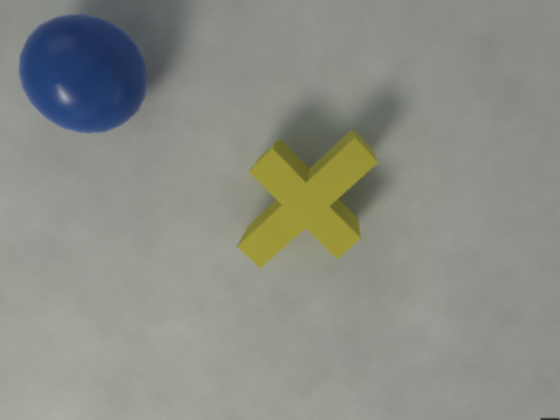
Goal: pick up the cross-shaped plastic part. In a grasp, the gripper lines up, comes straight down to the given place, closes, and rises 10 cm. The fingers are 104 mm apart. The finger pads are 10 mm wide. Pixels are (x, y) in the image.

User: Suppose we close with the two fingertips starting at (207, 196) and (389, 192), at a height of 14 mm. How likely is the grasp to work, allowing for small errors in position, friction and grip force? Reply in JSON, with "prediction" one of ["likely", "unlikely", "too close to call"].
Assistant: {"prediction": "likely"}
